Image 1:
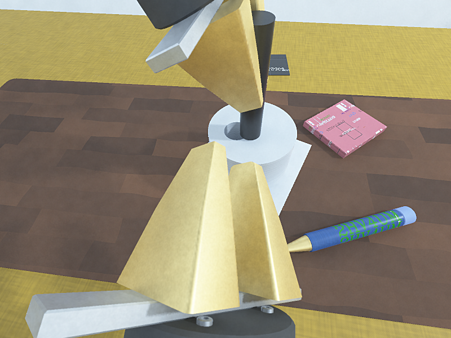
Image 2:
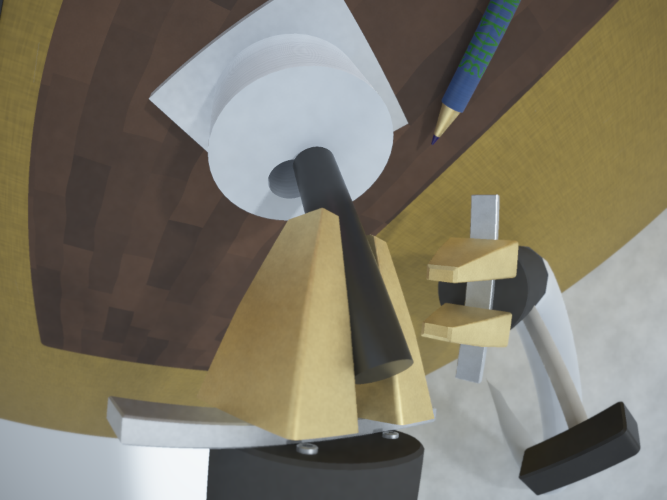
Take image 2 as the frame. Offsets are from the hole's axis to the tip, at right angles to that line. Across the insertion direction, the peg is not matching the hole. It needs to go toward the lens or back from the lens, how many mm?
Back from the lens, 6.1 mm.
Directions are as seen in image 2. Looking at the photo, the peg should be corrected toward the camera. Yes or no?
No
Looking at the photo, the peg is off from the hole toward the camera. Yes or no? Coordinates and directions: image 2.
Yes
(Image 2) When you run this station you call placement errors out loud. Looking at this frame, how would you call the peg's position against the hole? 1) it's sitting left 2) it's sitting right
2
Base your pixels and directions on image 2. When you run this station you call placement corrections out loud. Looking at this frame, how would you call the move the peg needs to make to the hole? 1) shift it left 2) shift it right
1
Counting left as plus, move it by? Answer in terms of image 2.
9.8 mm
